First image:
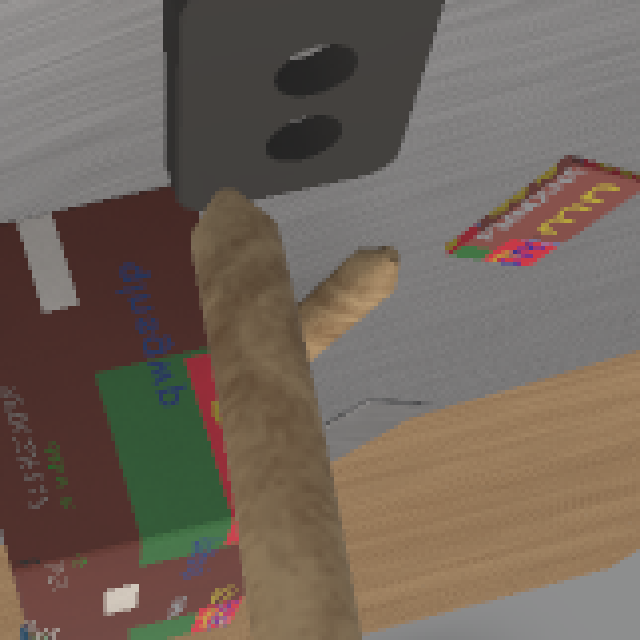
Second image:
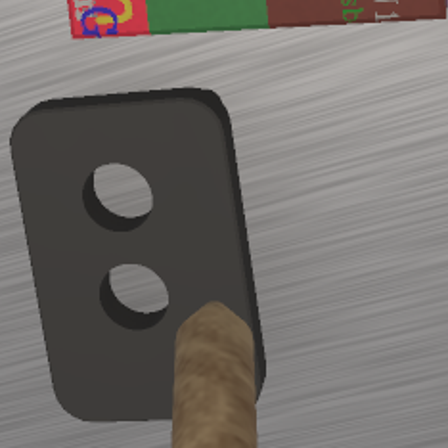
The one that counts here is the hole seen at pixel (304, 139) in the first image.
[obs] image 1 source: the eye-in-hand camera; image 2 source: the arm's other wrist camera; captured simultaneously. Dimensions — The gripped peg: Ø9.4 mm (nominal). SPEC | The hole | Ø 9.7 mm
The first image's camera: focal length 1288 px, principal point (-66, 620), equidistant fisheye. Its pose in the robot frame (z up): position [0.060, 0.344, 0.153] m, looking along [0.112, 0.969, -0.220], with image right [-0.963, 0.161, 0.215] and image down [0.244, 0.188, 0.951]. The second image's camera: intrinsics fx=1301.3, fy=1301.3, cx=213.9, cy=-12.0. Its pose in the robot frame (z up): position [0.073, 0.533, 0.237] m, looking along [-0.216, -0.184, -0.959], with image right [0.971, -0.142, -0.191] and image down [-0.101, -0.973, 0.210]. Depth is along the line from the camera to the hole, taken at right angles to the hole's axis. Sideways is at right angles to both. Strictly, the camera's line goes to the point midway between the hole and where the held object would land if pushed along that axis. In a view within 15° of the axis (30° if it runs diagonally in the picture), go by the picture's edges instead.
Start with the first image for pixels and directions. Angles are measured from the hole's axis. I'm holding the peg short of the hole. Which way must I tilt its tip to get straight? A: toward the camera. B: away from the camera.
A

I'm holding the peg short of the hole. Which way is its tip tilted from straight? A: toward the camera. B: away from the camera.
B

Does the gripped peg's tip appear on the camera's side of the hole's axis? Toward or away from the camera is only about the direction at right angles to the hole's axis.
yes

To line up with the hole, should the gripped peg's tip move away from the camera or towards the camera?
away

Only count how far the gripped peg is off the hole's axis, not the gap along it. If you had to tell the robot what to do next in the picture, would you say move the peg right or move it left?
I'd say move it right.

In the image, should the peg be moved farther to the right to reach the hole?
Yes

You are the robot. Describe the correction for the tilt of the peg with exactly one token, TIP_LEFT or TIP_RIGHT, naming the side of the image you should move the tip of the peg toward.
TIP_LEFT

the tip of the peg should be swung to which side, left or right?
left
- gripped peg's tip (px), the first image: (226, 198)
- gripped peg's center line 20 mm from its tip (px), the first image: (257, 348)
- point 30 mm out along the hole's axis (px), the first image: (390, 365)
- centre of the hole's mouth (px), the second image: (117, 198)
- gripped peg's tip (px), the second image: (214, 311)
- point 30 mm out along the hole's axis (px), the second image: (46, 295)
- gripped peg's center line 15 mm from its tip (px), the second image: (214, 396)
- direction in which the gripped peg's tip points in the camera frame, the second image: [0.00, -0.42, 0.91]
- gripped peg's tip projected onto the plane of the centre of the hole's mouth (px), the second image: (231, 272)
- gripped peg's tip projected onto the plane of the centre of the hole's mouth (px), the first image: (193, 110)
